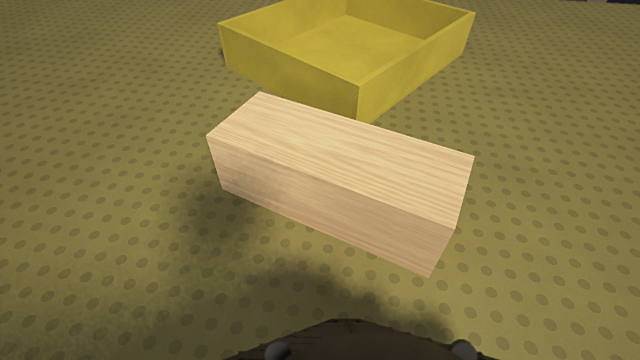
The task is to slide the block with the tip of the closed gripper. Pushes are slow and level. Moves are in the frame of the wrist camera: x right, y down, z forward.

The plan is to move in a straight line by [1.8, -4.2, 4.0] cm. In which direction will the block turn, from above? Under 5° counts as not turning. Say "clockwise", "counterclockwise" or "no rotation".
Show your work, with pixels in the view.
The push goes from [345, 330] to [376, 202].
In the view, it goes mostly up.
The center of mass is at [334, 174]. Projected to the push's height, it's at [334, 185].
The push's line passes right of the center of mass.
Pushing up, right of the center of mass, turns it counterclockwise.
Answer: counterclockwise

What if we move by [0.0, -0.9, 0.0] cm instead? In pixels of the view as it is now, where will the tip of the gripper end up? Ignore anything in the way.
[345, 303]

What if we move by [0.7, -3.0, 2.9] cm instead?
[357, 230]

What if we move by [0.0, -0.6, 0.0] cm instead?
[345, 313]

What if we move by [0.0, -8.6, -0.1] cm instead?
[345, 83]
